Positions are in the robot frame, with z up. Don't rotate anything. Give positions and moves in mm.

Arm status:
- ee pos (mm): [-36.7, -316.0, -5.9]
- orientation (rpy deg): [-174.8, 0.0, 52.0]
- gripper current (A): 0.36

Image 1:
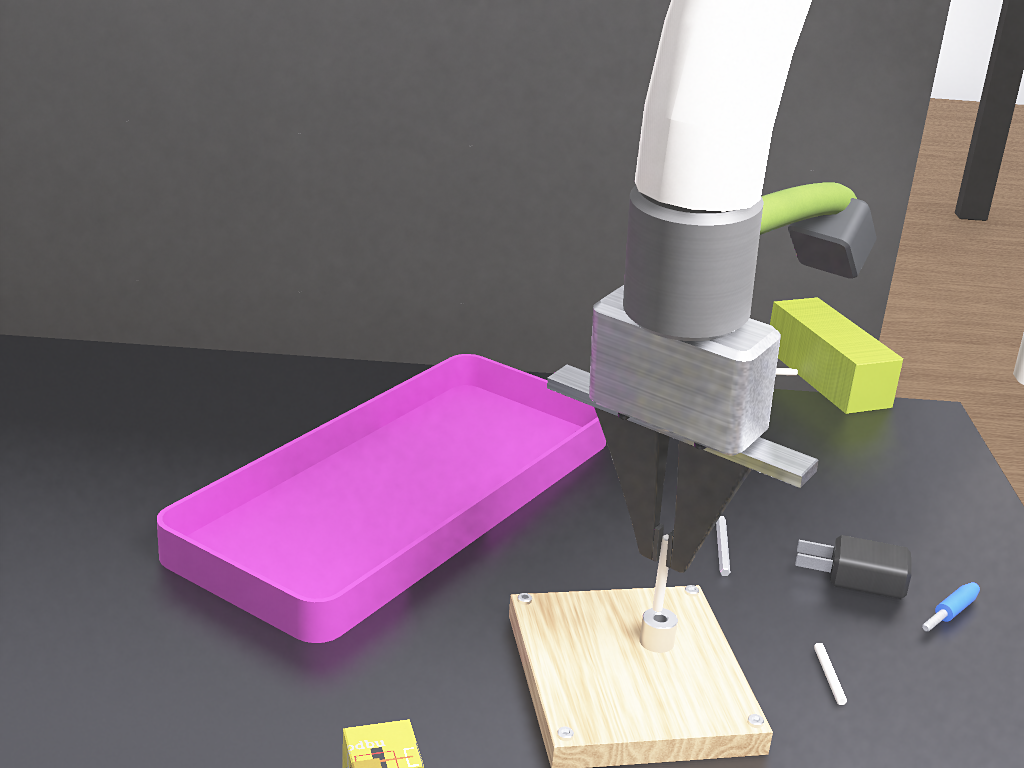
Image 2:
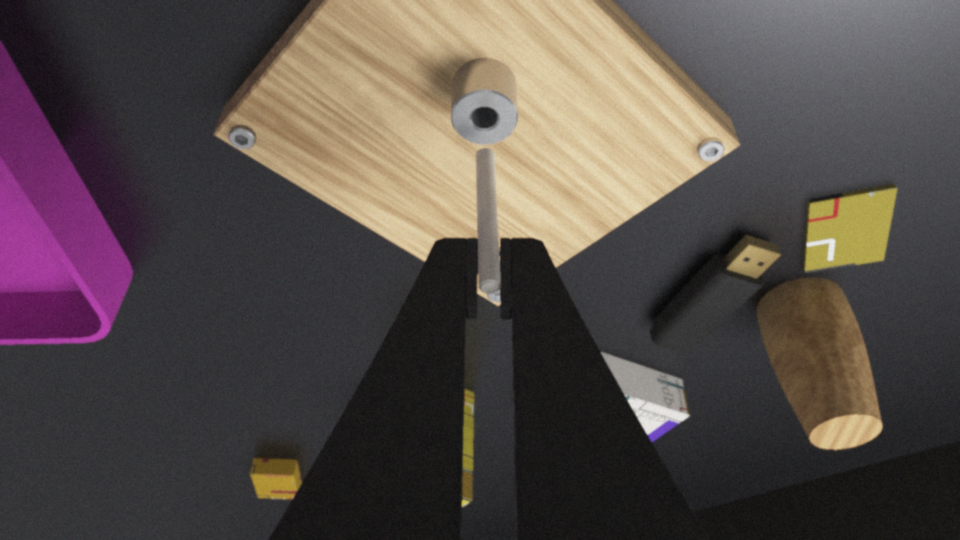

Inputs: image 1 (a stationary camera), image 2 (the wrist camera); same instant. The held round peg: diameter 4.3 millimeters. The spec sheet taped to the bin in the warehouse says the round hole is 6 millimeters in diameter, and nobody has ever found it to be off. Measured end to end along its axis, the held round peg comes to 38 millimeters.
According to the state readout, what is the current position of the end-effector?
[-36.7, -316.0, -5.9]

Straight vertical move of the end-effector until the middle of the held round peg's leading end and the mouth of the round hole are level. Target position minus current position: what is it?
[0.0, 0.0, -6.8]
